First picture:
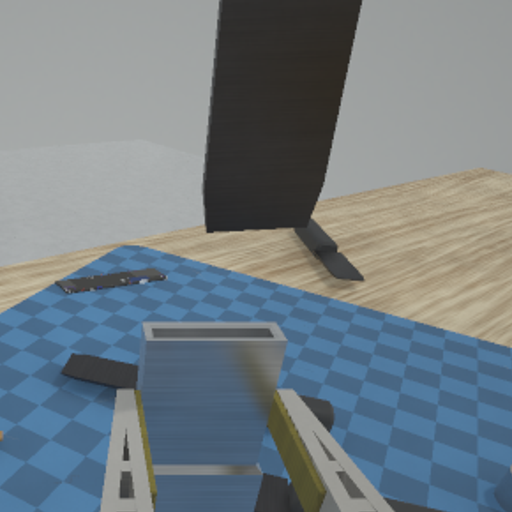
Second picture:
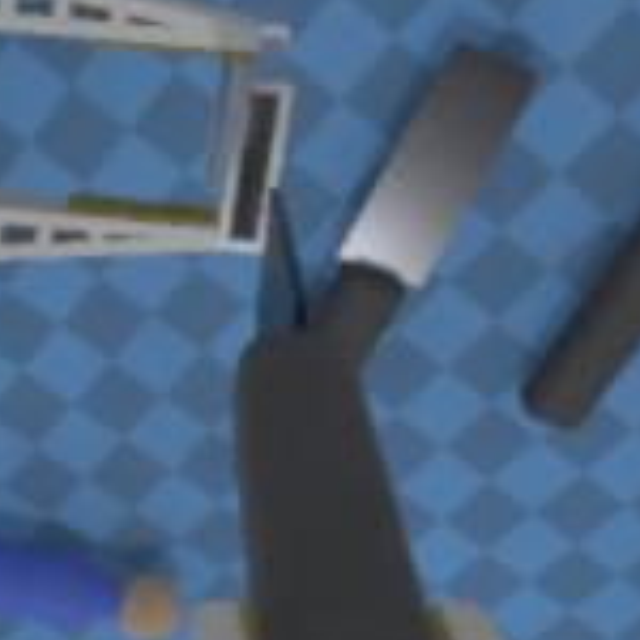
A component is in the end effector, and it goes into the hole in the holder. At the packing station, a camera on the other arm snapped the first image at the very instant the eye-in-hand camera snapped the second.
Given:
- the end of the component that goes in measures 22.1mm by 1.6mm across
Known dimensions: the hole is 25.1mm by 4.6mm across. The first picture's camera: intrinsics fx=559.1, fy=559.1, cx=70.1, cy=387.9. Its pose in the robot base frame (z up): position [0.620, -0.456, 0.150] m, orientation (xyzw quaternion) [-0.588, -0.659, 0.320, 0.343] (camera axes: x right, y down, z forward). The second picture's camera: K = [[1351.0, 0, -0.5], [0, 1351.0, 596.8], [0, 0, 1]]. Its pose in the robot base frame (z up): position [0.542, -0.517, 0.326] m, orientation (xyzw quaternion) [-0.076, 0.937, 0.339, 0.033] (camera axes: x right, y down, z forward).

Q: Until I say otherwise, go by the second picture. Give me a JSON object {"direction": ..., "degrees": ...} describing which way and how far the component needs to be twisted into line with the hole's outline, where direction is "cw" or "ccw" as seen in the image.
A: {"direction": "cw", "degrees": 3.4}
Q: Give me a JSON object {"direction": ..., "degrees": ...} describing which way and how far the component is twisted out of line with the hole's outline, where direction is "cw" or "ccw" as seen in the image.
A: {"direction": "ccw", "degrees": 3.4}
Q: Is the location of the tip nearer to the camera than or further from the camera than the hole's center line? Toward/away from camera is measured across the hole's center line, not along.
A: further
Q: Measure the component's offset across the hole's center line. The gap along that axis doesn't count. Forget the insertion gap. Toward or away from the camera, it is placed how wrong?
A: Too far away from the camera
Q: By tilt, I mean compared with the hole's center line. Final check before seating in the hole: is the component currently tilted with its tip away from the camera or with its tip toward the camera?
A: It is tilted with its tip 1.9° away from the camera.
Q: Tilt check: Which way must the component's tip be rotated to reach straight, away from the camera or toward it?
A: The tip must be rotated 1.9° toward the camera.
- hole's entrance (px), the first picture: x=212, y=331
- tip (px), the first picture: x=256, y=229
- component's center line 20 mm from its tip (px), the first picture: x=273, y=114
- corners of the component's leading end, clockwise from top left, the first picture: x=205, y=231, x=304, y=226, x=306, y=227, x=206, y=232
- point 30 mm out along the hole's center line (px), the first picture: x=236, y=184
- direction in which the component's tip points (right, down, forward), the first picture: [0.04, 0.83, 0.56]
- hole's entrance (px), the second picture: x=254, y=170
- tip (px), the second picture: x=265, y=247
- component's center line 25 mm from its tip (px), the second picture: x=275, y=302
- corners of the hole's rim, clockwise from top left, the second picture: x=252, y=93, x=280, y=95, x=255, y=242, x=229, y=239
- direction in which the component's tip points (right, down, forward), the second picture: [0.10, -0.54, 0.83]
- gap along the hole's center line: 21.0 mm
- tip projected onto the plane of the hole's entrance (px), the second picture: x=259, y=203
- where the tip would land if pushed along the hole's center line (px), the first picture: x=237, y=326
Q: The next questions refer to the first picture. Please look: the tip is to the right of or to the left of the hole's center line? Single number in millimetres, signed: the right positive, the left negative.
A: +4.9
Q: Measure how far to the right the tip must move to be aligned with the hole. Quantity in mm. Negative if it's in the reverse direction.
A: -4.9
